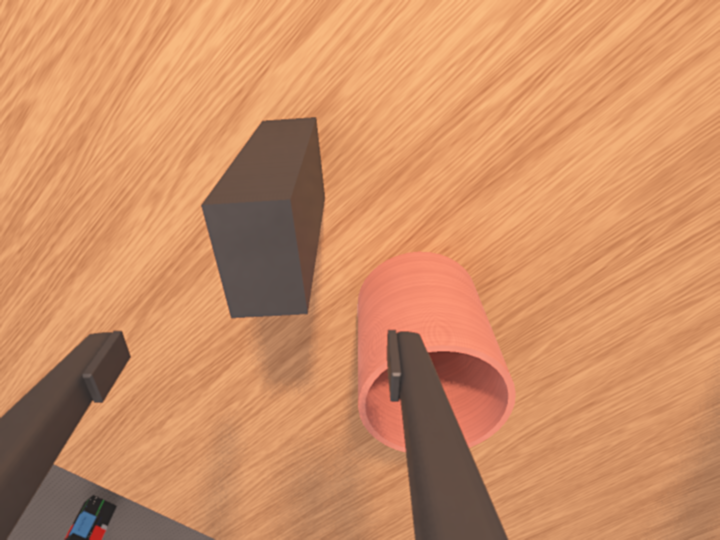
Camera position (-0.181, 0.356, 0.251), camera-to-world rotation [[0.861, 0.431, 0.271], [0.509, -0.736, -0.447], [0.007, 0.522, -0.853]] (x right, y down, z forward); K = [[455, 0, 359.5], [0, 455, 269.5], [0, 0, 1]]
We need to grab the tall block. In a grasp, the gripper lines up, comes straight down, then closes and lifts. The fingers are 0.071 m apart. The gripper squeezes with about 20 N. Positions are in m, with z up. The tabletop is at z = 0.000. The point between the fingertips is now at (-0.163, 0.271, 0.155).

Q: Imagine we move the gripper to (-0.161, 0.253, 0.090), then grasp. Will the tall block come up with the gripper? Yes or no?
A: Yes

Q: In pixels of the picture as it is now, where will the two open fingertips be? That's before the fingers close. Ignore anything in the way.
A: (186, 270) and (357, 269)

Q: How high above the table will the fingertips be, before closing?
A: 0.090 m
